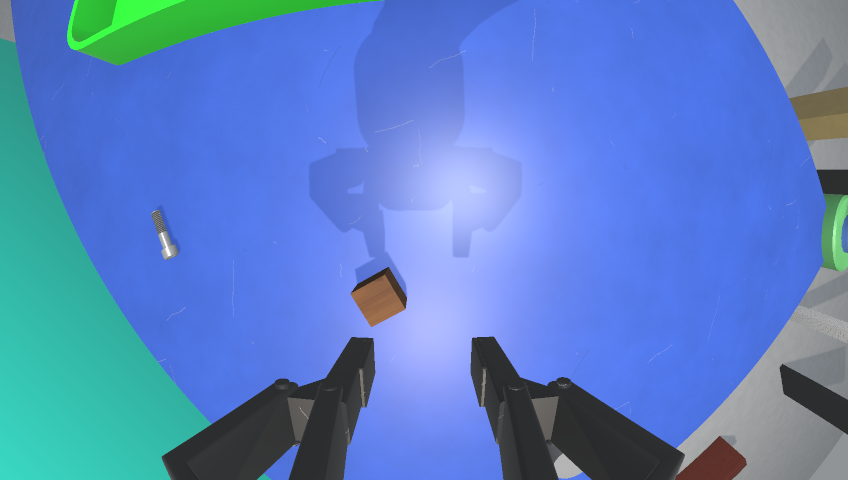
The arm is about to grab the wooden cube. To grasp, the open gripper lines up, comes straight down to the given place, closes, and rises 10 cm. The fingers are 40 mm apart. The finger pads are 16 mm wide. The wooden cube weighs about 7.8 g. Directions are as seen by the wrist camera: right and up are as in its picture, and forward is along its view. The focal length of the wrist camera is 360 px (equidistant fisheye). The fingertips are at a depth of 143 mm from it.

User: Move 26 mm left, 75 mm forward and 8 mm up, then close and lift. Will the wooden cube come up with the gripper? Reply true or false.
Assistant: true

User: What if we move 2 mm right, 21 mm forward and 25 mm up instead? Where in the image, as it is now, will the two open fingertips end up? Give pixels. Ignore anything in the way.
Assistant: [383, 289] and [469, 289]

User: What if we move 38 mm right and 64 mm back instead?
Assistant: [493, 434] and [632, 414]

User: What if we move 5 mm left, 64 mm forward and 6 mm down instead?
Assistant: [380, 330] and [448, 330]

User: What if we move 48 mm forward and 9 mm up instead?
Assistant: [386, 311] and [460, 311]
